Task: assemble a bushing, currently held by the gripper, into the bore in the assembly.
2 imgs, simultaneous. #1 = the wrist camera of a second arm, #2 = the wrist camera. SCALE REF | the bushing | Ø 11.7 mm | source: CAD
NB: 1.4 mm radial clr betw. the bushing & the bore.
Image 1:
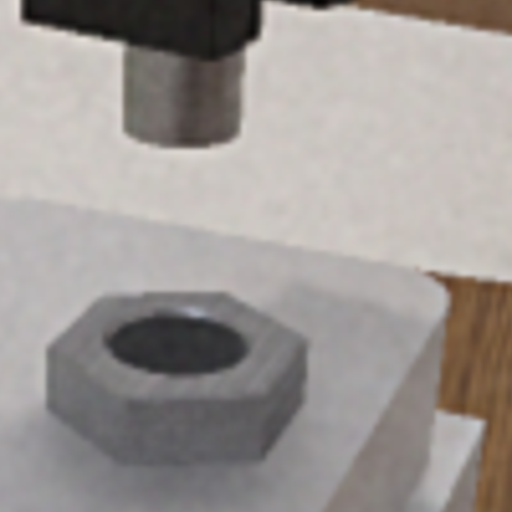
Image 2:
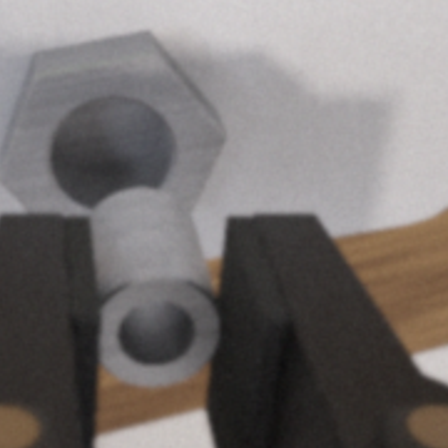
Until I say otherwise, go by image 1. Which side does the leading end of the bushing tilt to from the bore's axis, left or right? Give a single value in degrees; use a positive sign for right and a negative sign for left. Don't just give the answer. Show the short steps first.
Leading end at (181, 128)
10 mm back along its center line: (185, 30)
If it were straight, that would be at (185, 30)
The difference has a component of 0.0 px left
At about 10.44 px/mm, that's 0.0 / 10.44 = 0.0 mm
Its tail end leans asin(0.0 / 10) = 0° that way
So: 0
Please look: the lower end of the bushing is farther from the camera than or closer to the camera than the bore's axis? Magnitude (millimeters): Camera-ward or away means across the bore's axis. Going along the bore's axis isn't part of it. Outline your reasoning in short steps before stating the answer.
Image 1: leading end at (181, 128), bore at (177, 340)
Image 2: leading end at (138, 241), bore at (111, 159)
Let g be the gap along the axis, d the offset away from image 1's camera, and s the offset to the right in image 1
s ≈ -0.4 mm
In image 1 it looks 20.9 mm out along the axis: 0.89 g + 0.45 d = 20.9
In image 2 it looks 1.3 mm across the axis (right is positive): 0.93 d + 0.36 s = 1.3
Solving: g = 22.7 mm, d = 1.6 mm
So: 1.6 mm farther
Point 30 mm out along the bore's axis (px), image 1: (188, 62)
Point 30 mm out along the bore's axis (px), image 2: (133, 288)
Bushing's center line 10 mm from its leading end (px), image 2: (148, 291)
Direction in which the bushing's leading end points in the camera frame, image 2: [0.00, -0.53, 0.85]
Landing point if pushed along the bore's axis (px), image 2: (121, 150)
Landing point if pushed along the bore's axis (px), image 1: (174, 333)
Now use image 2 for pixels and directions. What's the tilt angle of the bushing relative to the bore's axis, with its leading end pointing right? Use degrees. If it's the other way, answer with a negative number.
0
